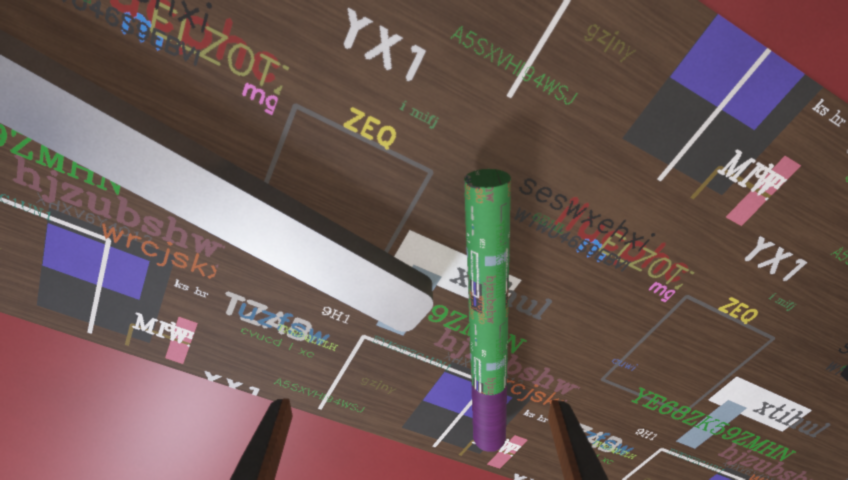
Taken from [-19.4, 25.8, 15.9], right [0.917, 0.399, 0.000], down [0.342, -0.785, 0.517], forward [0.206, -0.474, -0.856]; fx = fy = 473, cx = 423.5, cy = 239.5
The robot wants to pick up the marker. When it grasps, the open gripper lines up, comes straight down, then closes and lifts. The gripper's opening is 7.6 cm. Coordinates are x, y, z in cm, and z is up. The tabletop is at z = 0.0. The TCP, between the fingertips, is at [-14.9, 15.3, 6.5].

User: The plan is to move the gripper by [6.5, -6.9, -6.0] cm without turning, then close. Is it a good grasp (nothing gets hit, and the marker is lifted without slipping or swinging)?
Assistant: Yes.
